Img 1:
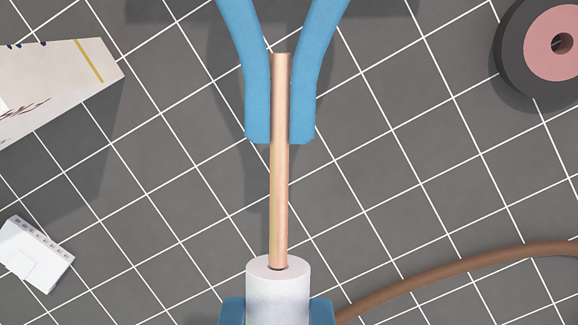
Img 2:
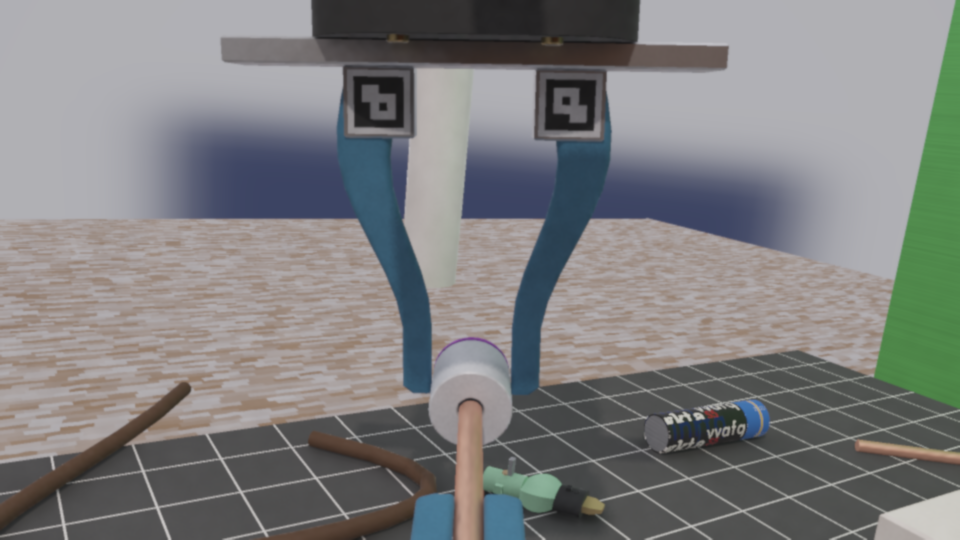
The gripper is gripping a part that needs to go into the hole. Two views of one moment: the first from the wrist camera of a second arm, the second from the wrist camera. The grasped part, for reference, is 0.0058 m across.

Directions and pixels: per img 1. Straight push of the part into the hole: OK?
Yes. It's lined up and straight, so guide it straight in.
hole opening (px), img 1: [278, 265]
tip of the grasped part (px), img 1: [278, 265]
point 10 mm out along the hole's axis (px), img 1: [278, 236]
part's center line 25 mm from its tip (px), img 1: [279, 190]
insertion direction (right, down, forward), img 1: [-0.02, 0.97, 0.22]
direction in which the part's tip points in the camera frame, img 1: [-0.02, 0.97, 0.22]
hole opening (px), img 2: [470, 410]
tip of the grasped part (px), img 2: [470, 410]
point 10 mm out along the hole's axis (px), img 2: [470, 430]
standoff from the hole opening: 0.2 mm
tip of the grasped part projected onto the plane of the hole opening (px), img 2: [470, 410]
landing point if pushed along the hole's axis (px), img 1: [278, 266]
